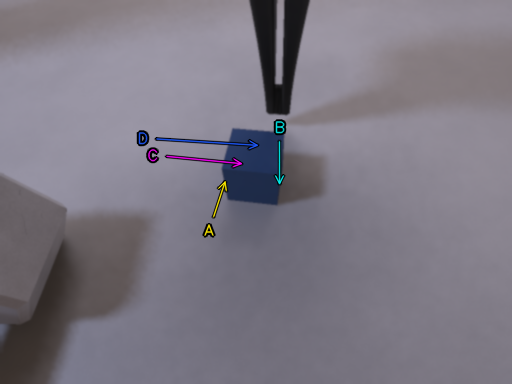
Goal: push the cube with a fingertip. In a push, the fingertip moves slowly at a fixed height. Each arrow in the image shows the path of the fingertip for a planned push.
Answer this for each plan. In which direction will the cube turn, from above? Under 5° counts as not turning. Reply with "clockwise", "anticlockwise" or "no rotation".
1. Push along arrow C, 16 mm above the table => no rotation
